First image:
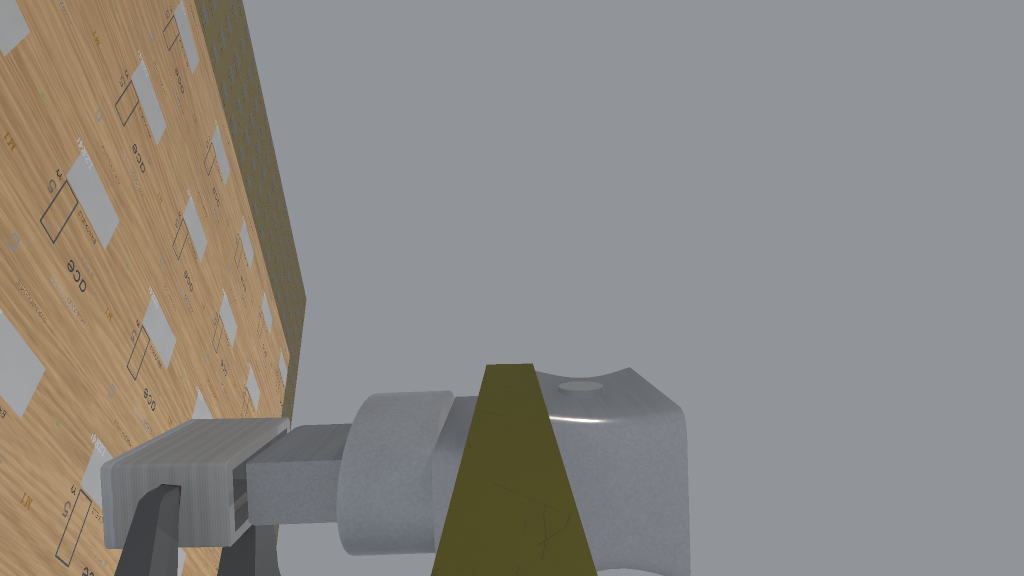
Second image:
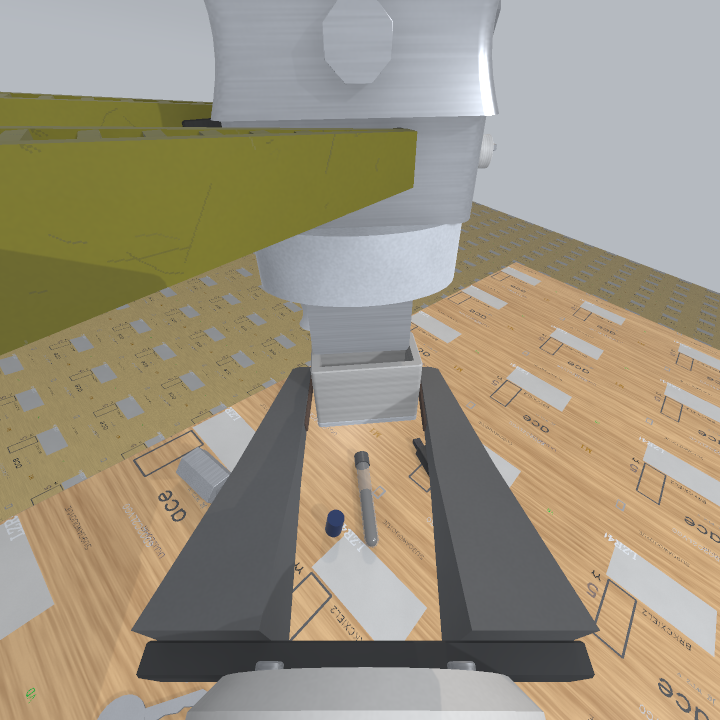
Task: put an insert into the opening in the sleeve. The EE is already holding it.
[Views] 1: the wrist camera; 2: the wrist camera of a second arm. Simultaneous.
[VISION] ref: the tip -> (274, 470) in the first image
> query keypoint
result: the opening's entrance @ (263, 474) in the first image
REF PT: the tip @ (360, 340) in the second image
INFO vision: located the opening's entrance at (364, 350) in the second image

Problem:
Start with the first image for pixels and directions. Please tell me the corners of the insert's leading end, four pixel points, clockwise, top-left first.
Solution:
(245, 463), (295, 427), (297, 475), (248, 522)
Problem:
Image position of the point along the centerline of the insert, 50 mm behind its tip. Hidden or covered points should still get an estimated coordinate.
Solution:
(475, 462)
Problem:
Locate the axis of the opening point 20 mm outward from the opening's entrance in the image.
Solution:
(343, 472)
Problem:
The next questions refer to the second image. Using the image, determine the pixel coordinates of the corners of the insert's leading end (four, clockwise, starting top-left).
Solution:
(316, 331), (400, 327), (406, 349), (315, 354)
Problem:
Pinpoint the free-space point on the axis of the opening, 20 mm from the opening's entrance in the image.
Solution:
(364, 300)
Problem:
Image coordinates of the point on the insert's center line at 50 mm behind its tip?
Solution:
(356, 186)
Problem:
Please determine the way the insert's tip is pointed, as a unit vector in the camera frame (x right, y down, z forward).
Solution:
[0.01, 0.78, 0.63]
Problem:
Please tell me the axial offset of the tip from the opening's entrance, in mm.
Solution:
3 mm
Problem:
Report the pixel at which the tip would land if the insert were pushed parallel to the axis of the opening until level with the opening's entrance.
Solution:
(360, 347)
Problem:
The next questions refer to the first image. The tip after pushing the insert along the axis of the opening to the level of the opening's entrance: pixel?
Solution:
(261, 470)
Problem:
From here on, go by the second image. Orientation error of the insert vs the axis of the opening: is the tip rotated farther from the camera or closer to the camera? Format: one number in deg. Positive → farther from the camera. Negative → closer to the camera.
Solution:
-1
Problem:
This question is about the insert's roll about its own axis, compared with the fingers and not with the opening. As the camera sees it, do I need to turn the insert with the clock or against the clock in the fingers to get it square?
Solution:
against
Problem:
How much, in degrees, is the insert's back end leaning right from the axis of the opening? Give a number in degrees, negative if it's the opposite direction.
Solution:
0
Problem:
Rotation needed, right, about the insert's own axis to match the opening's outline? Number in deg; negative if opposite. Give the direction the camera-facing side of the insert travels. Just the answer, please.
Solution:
+1
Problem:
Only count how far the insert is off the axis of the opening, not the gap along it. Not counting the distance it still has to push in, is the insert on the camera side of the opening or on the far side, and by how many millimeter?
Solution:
On the far side, 1 mm.
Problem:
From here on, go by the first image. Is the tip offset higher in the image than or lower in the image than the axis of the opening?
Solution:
Higher
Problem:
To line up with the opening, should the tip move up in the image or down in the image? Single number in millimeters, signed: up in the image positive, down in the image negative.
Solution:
-1
